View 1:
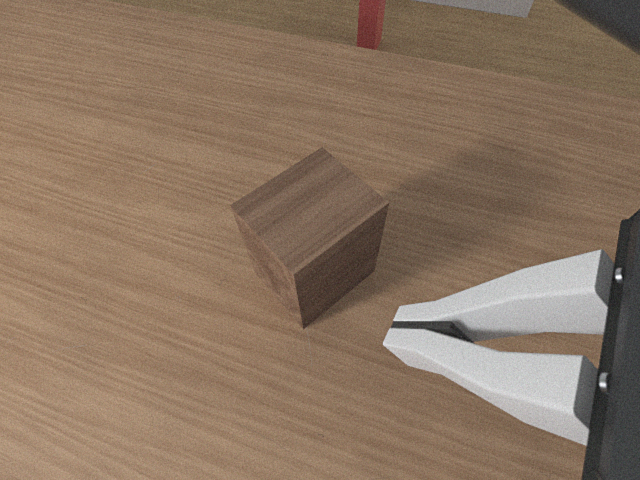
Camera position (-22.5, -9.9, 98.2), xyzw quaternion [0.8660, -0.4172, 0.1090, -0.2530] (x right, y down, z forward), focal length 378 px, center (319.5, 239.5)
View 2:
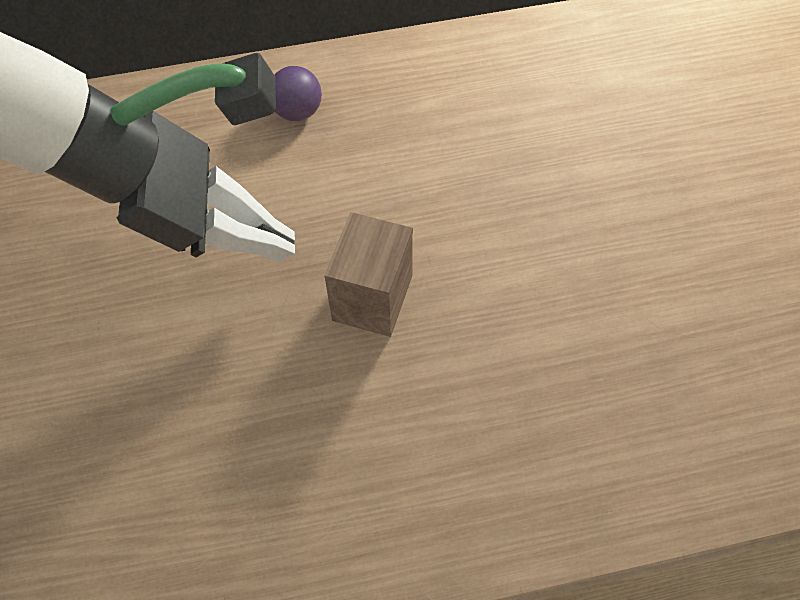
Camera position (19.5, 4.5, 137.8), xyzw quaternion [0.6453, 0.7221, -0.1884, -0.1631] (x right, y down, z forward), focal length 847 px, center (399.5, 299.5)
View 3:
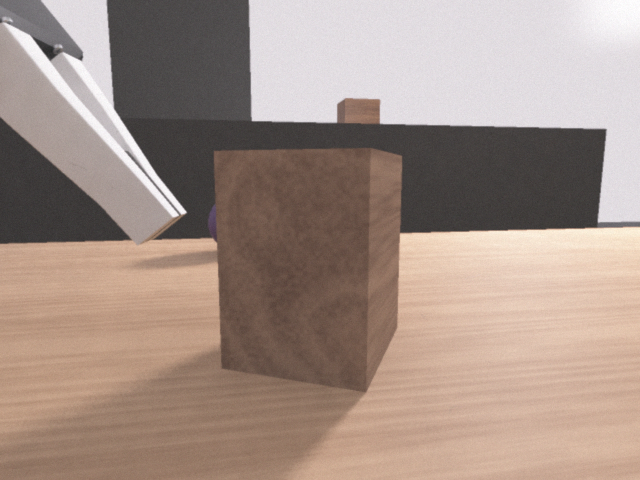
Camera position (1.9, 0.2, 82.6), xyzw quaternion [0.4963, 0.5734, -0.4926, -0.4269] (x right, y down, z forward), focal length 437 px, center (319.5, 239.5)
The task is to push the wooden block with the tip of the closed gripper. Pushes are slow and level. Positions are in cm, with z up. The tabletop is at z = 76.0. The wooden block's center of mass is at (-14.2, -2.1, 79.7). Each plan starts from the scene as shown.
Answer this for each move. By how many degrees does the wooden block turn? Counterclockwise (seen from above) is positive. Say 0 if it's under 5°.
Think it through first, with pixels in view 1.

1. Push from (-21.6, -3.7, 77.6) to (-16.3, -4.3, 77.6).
Center of mass: (312, 242)
Path: (249, 373) to (320, 306)
Looking along the push, its line passes 2.4 cm right of the center of mass.
Pushing on the right turns it counterclockwise.
Answer: 24

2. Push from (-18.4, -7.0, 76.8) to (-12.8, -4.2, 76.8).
Center of mass: (312, 242)
Path: (334, 368) to (353, 268)
Looking along the push, its line passes 2.5 cm right of the center of mass.
Pushing on the right turns it counterclockwise.
Answer: 23

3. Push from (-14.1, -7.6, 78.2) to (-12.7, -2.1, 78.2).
Center of mass: (312, 242)
Path: (389, 306) to (328, 239)
Looking along the push, its line passes 1.5 cm right of the center of mass.
Pushing on the right turns it counterclockwise.
Answer: 35
